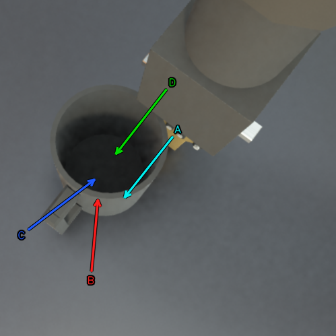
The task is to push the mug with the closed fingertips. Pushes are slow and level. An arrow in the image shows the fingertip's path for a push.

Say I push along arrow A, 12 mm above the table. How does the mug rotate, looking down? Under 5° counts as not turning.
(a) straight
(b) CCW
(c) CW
c
